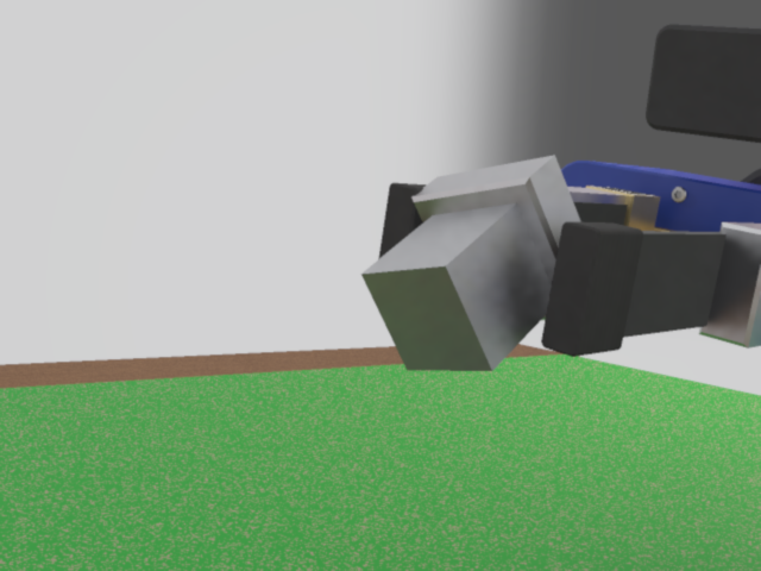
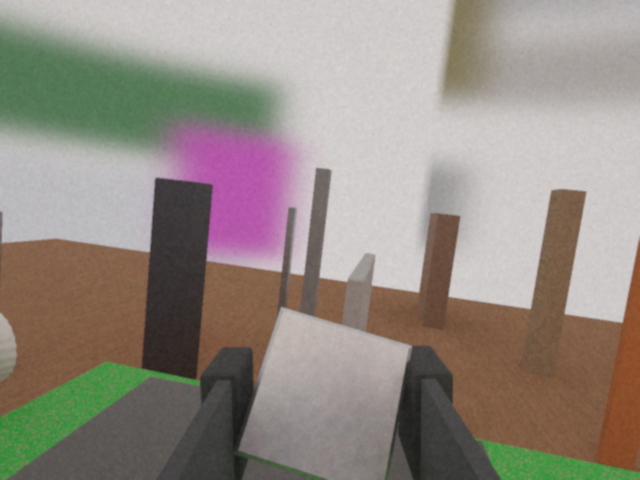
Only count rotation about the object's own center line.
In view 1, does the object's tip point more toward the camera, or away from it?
toward
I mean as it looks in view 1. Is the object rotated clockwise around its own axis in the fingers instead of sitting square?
no
